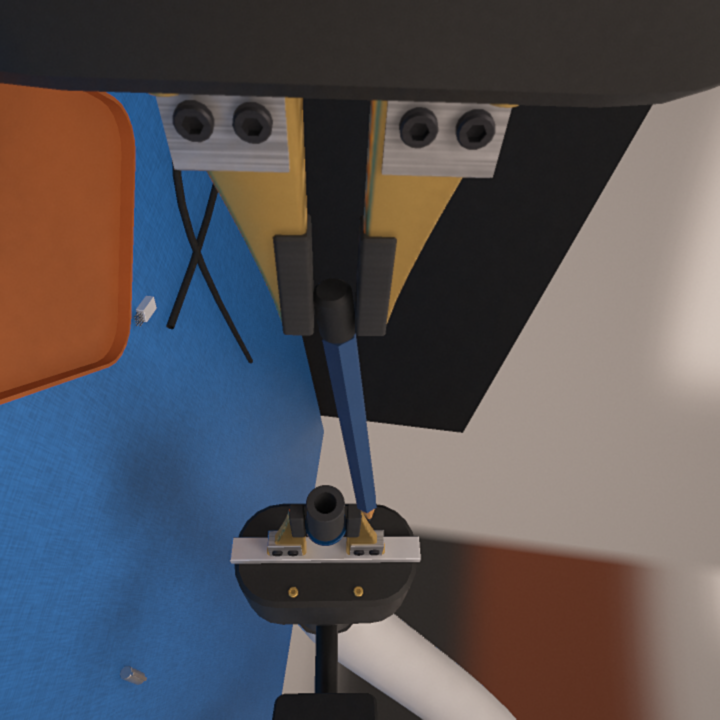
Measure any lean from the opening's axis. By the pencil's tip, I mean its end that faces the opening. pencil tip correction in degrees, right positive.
-7
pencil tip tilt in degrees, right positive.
7
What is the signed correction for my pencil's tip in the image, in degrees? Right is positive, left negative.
-7°
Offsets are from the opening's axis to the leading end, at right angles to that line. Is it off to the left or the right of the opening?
right
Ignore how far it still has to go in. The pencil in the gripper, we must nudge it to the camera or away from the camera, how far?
Away from the camera, 12 mm.
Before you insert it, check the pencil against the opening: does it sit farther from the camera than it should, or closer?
Closer
